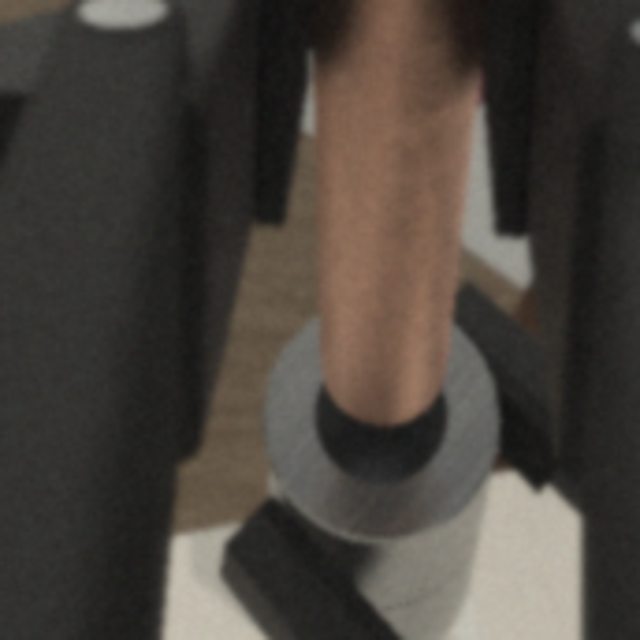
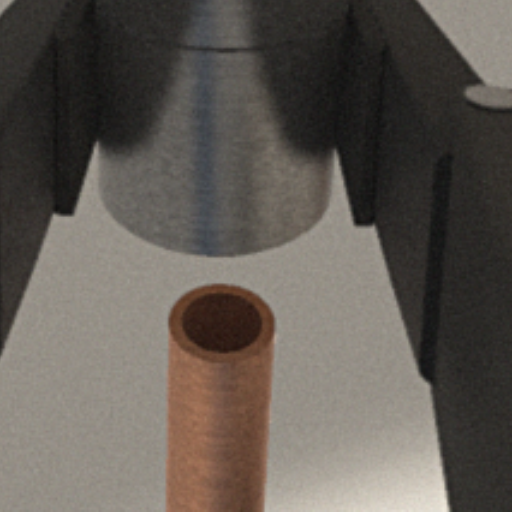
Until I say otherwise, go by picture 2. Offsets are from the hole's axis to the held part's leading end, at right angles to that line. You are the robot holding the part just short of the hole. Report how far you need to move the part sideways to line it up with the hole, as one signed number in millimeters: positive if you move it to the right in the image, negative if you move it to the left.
-1.6 mm
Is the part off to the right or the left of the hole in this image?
The right
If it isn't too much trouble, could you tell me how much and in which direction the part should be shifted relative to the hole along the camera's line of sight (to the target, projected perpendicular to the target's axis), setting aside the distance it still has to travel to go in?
1.3 mm away from the camera
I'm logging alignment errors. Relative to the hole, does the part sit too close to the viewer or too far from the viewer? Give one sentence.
It sits too close to the viewer.
